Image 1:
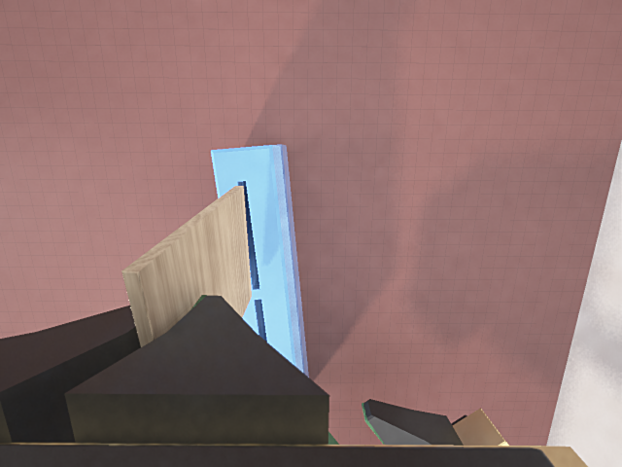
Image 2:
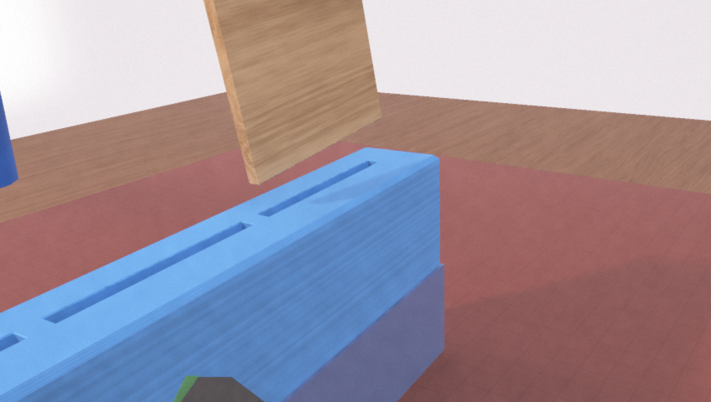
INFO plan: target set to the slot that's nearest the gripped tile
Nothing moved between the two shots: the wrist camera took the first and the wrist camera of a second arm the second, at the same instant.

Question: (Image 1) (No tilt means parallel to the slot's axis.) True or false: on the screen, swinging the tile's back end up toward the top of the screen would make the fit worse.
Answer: False
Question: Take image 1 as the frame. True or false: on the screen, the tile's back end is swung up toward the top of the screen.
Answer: False
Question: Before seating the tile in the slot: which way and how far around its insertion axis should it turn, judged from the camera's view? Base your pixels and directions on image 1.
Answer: counterclockwise 5°
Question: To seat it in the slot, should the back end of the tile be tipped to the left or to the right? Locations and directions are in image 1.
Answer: right
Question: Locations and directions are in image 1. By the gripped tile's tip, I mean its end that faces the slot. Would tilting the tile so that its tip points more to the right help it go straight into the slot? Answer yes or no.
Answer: no
